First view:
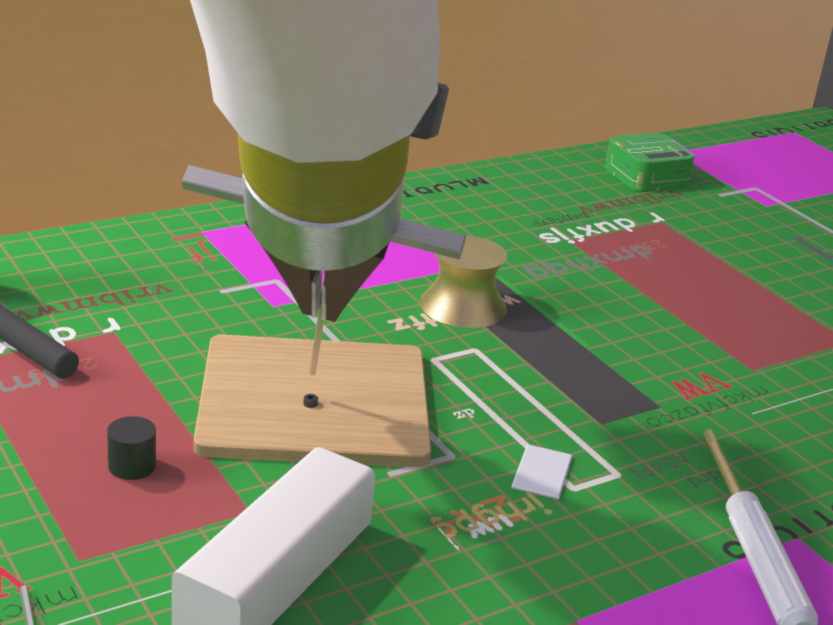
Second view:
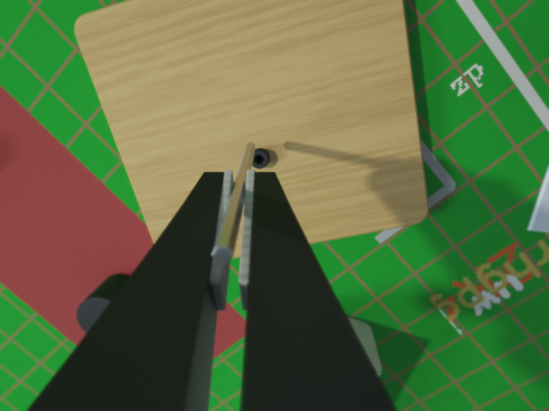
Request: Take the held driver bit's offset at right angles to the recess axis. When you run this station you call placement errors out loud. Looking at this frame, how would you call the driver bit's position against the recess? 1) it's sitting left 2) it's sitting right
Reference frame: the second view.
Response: 1

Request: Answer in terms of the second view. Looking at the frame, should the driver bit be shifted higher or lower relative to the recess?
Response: Lower

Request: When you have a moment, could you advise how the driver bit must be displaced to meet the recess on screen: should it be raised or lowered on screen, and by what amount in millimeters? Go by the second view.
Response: Lowered, 6 mm

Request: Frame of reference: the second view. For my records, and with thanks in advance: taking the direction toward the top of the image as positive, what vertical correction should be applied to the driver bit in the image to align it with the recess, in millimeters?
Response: -6 mm

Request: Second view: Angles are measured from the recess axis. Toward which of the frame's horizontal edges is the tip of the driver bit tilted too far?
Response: Toward the top edge

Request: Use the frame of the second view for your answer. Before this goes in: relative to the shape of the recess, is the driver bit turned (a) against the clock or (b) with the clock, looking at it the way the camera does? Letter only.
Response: b

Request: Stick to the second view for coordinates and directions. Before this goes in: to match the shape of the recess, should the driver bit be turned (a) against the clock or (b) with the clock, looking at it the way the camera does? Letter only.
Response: a

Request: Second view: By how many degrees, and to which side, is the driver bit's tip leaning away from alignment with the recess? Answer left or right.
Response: 5 degrees, left

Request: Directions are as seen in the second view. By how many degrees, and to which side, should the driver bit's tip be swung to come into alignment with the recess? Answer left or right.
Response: 5 degrees, right

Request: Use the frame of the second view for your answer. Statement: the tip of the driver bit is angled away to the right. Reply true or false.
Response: false
